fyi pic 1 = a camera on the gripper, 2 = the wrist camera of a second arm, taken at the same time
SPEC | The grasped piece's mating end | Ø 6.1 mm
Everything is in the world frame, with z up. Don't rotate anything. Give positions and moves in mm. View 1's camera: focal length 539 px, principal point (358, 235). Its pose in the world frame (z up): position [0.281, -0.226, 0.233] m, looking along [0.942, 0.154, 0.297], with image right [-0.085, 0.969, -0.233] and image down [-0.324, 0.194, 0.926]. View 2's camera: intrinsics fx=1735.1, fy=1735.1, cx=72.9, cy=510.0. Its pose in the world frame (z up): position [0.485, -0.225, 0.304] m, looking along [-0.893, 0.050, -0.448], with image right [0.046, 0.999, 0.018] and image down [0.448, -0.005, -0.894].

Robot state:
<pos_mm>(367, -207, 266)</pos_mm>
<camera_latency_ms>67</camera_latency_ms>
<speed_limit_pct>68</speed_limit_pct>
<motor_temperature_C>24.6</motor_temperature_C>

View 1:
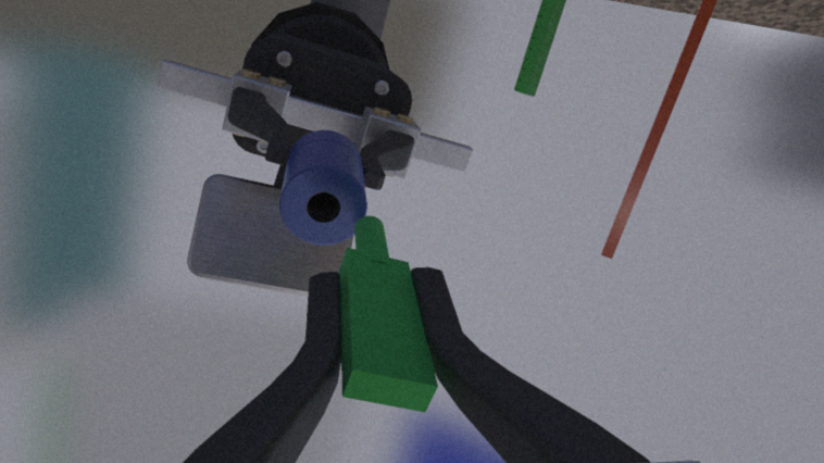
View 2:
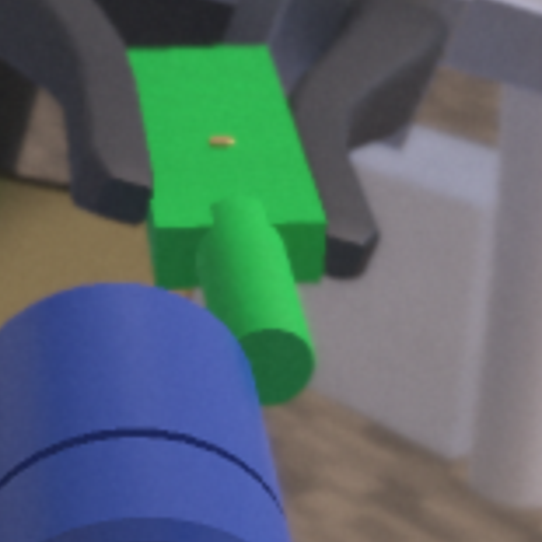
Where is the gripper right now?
(367, -207, 266)
